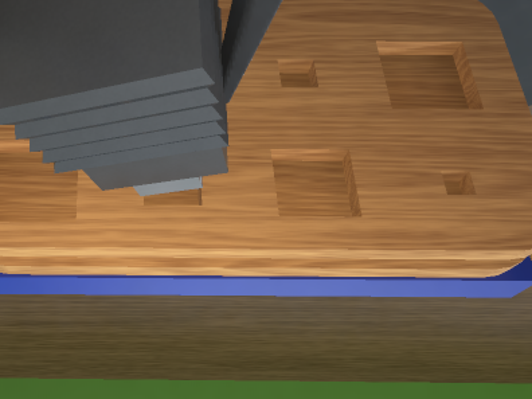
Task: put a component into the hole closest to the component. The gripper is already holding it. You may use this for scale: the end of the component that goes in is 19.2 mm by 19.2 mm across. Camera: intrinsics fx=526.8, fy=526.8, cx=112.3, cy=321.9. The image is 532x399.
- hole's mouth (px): x=171, y=181
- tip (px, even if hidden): x=170, y=163
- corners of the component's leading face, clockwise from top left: x=140, y=139, x=198, y=129, x=201, y=187, x=142, y=195
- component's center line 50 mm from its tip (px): x=125, y=77
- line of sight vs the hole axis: 37 deg
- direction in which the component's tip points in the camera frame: [0.30, 0.09, 0.95]
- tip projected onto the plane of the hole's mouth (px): x=165, y=191
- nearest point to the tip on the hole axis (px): x=176, y=151

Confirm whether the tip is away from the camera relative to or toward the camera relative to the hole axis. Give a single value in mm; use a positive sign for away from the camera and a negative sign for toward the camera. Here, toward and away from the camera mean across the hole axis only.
-4.7

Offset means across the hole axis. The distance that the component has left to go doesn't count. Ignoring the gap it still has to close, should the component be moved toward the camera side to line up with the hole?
No

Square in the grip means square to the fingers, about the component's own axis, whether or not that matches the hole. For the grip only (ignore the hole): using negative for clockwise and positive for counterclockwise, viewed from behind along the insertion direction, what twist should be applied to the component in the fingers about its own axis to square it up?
-2°

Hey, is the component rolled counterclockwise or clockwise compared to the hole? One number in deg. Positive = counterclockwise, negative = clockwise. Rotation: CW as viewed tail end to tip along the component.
0

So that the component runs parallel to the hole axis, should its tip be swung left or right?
left

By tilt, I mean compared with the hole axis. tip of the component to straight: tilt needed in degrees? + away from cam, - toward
-19°

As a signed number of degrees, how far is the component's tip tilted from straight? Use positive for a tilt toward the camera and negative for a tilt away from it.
-19°

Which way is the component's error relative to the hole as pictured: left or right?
Left

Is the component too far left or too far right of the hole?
left
